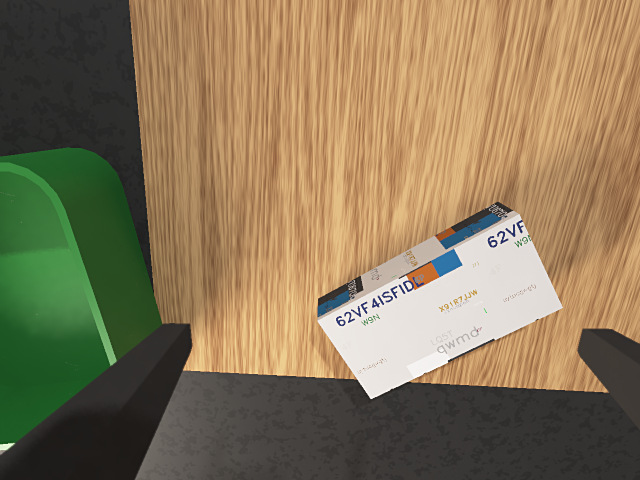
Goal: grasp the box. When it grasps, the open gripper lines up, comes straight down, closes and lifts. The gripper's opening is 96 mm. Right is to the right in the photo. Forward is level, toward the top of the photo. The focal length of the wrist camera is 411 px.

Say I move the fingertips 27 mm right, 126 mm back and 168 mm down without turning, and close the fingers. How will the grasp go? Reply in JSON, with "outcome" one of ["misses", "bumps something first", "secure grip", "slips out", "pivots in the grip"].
{"outcome": "slips out"}

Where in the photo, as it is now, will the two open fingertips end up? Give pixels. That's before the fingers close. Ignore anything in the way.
(315, 359) and (446, 361)

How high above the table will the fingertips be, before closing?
10 mm

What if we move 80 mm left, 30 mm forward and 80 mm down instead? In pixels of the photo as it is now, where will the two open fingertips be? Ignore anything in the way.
(50, 164) and (283, 166)

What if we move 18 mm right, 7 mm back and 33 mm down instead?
(278, 297) and (570, 301)

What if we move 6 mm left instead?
(169, 334) and (557, 339)

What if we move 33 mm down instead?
(222, 279) and (519, 282)
